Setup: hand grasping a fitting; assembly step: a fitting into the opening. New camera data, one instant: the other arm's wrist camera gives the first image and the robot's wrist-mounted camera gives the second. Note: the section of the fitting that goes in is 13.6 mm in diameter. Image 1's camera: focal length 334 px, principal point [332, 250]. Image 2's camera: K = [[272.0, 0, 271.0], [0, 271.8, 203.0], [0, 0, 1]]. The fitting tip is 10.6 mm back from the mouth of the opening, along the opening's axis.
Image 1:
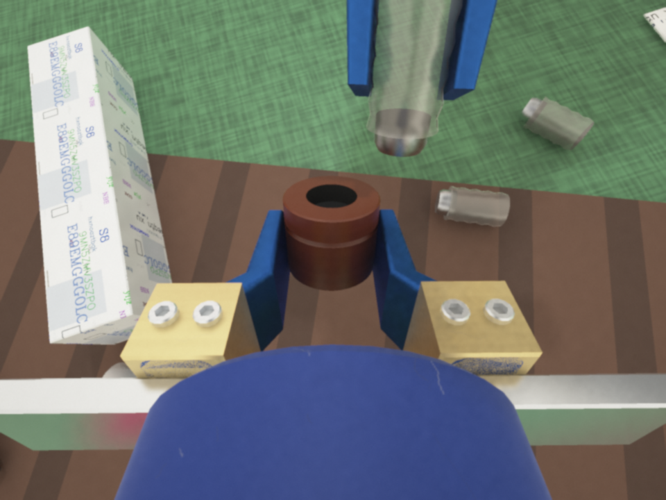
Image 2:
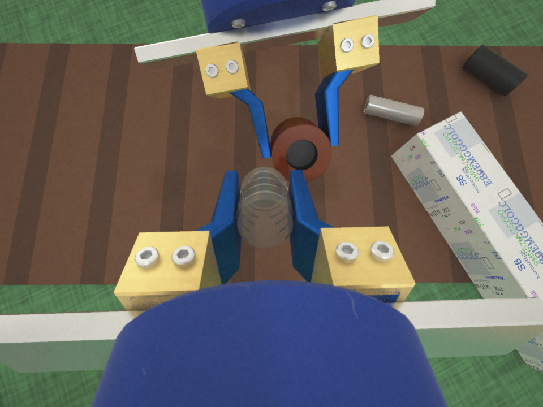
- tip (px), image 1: [399, 148]
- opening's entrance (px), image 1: [331, 195]
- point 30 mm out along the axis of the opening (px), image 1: [332, 69]
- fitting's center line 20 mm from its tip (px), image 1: [410, 63]
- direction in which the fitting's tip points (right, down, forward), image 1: [-0.01, 0.80, 0.59]
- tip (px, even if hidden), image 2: [264, 184]
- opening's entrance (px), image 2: [301, 155]
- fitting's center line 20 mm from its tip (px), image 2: [264, 204]
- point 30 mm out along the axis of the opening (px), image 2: [313, 178]
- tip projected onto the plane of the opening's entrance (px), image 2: [264, 175]
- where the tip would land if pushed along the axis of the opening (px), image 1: [394, 185]
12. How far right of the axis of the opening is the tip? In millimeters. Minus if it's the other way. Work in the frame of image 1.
17.0
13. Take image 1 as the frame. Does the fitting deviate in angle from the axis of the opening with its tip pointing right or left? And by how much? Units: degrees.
0°
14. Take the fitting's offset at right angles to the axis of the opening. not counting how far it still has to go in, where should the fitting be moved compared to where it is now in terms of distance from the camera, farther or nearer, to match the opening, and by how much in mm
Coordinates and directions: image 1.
nearer, 8.2 mm
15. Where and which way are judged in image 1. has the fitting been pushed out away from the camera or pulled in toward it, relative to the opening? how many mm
pushed out away from the camera, 8.2 mm
